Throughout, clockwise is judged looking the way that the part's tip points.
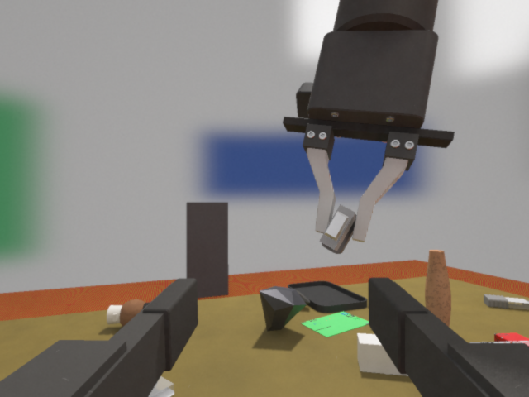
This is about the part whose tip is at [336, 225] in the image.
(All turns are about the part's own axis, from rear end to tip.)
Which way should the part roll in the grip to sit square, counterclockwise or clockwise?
Clockwise
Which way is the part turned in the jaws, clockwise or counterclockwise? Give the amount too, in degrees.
Counterclockwise, 17.8°
